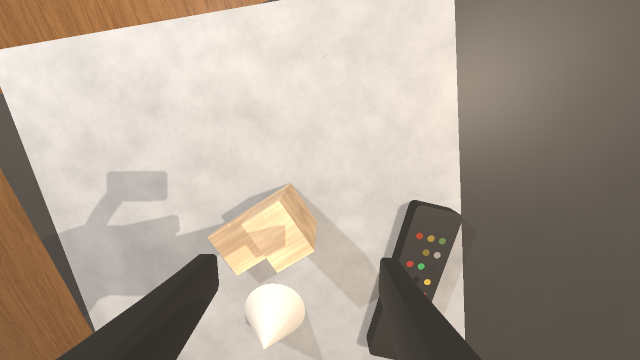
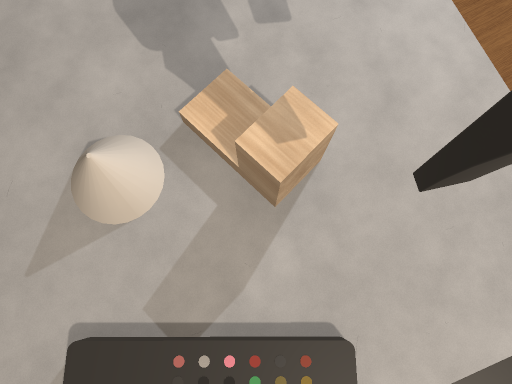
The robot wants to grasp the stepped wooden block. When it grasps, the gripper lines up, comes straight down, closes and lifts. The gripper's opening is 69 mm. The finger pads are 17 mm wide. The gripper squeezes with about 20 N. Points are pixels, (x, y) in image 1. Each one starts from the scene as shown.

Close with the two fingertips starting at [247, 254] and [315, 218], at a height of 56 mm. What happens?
It's held firmly, and lifts cleanly.

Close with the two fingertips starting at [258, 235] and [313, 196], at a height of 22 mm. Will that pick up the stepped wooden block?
Yes

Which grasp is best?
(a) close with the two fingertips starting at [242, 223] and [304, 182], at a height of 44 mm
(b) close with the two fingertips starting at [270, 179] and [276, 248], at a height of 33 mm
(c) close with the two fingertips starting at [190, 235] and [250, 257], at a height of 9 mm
(a)
